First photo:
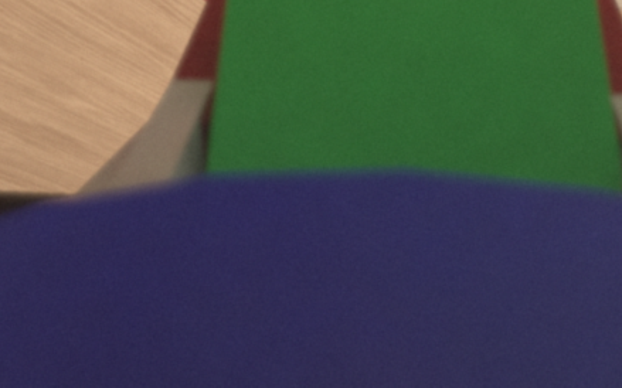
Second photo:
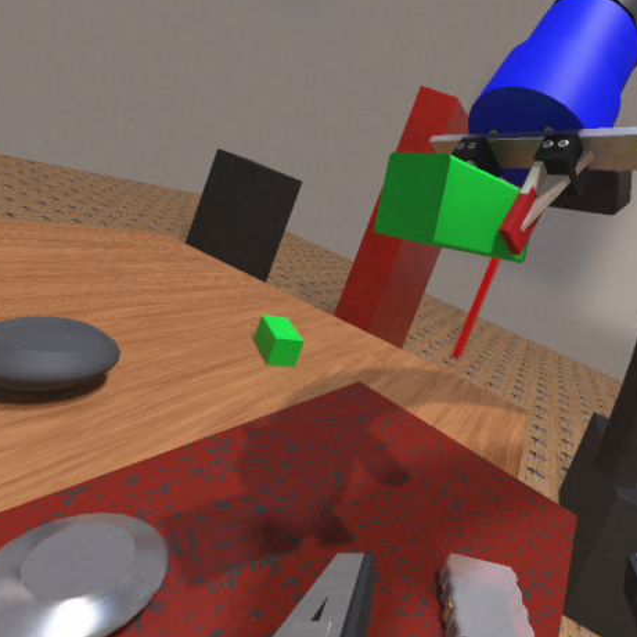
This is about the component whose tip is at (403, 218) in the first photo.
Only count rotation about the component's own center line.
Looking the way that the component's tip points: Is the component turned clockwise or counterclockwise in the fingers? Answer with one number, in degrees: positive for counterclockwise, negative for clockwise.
2

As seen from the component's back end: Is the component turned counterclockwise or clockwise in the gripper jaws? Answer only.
Counterclockwise

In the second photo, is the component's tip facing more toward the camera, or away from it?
Toward

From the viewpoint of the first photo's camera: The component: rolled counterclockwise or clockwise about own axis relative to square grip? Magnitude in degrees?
Counterclockwise, 2°
